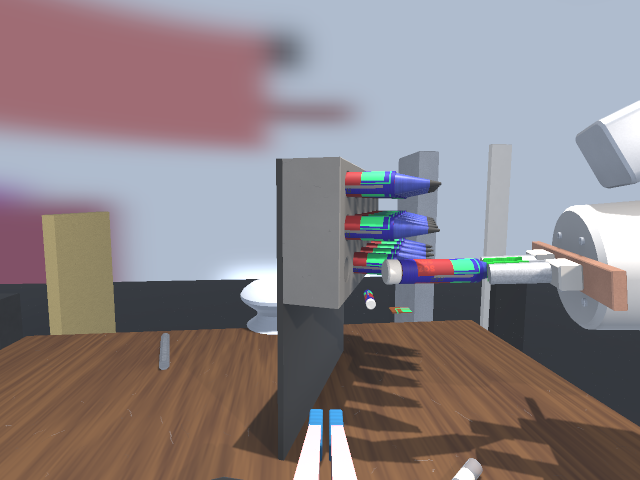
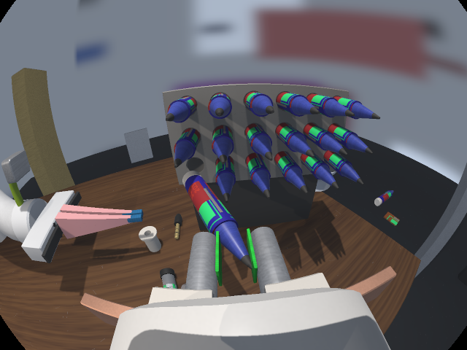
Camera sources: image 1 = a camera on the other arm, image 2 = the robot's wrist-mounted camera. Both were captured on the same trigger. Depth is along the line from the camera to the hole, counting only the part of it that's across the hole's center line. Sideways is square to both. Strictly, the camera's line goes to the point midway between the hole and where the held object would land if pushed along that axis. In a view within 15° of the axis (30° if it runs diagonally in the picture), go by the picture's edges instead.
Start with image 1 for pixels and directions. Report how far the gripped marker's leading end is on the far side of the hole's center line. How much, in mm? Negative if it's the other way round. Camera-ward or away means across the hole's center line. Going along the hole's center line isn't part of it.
-0.1

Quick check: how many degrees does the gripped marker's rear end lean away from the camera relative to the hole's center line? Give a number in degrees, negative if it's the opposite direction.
24

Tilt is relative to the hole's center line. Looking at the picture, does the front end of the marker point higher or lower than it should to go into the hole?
lower

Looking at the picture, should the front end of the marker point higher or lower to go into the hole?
higher
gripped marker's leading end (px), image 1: (384,271)
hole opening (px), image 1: (346,269)
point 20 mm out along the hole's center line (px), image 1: (376,271)
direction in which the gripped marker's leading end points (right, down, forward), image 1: [-0.99, 0.00, -0.14]
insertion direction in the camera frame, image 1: [-0.96, -0.03, 0.28]
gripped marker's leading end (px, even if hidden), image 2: (191,179)
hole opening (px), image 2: (195,165)
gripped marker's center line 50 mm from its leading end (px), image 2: (215,215)
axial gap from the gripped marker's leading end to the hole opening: 25.1 mm
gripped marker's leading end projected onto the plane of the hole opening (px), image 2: (195,165)
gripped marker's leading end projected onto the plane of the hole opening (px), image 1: (346,269)
